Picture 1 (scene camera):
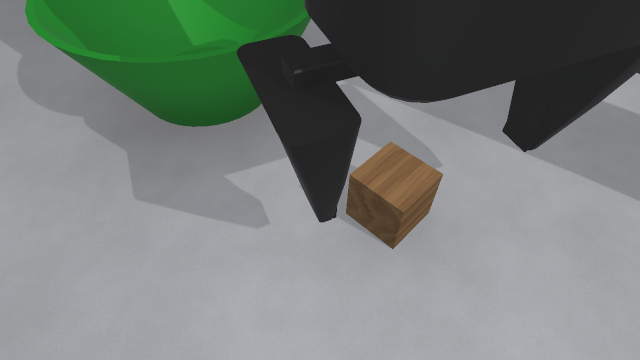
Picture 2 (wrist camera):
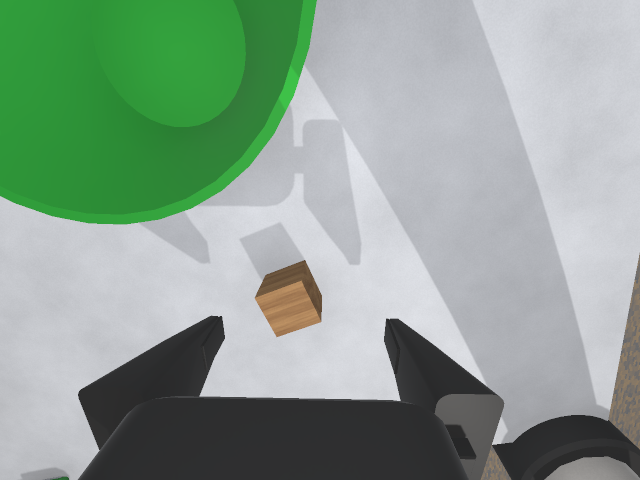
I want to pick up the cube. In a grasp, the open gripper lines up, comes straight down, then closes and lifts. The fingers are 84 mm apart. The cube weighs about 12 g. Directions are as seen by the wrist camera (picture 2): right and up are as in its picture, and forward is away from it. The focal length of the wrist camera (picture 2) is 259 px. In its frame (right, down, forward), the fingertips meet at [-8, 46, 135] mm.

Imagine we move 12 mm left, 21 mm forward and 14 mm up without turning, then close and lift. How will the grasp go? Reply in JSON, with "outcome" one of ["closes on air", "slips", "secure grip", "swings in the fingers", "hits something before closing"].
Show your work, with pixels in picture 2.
Open fingertips: [216, 291] and [355, 293]
Their height above the table: 8 mm
Way in: clear.
The fingers overlap it by 19 mm from their tips.
Width at the pads: 32 mm
Once gripped, the pads press on it head-on.
Weight: about 12 g
Center of mass: [291, 296], 1 mm horizontally from the middle of where it's gripped
The pads can hold that.
Answer: {"outcome": "secure grip"}

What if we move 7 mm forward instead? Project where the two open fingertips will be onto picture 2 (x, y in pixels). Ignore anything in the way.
[228, 323] and [381, 325]

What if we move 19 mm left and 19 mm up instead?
[187, 291] and [348, 293]
